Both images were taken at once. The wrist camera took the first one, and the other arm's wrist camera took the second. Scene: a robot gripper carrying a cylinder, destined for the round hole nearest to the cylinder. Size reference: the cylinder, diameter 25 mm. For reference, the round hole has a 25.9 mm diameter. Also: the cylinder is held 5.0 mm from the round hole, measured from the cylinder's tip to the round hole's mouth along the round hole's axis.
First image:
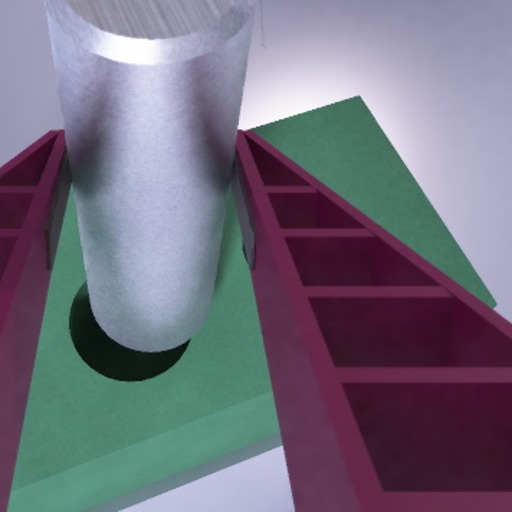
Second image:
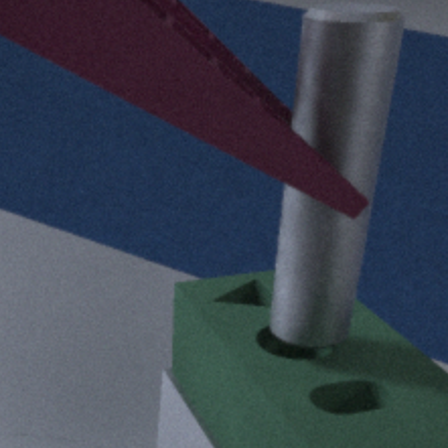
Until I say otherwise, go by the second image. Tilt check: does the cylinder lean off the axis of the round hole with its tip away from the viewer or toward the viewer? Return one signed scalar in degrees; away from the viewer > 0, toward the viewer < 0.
0
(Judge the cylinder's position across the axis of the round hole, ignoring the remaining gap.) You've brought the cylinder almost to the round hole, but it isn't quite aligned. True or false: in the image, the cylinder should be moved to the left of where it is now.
True
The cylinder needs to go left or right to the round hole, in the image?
Left
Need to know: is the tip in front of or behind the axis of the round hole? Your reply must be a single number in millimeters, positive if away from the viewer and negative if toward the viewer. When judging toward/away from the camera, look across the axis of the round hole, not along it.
-3.5
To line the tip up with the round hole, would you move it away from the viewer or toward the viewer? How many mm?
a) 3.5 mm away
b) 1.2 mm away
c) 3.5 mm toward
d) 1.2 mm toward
a
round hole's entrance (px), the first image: (131, 318)
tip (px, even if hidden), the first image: (151, 294)
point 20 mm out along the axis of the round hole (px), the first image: (129, 277)
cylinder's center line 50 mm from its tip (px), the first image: (151, 162)
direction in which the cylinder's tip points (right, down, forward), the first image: [0.00, 0.62, 0.79]
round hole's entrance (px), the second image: (295, 340)
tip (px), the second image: (308, 332)
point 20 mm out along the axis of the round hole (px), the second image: (303, 283)
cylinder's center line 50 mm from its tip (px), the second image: (331, 174)
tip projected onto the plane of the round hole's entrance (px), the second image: (306, 346)
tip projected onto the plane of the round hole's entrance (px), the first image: (151, 304)
